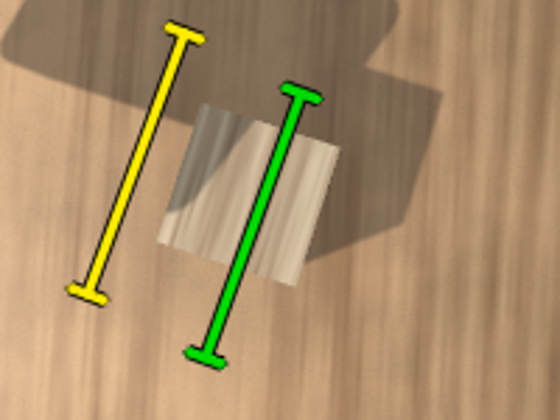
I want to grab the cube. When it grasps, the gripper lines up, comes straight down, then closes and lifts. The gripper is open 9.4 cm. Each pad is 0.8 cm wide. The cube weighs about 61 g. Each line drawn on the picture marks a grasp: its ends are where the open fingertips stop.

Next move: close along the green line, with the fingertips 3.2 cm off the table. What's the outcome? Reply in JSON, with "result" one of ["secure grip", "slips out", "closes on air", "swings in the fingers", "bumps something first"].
{"result": "secure grip"}
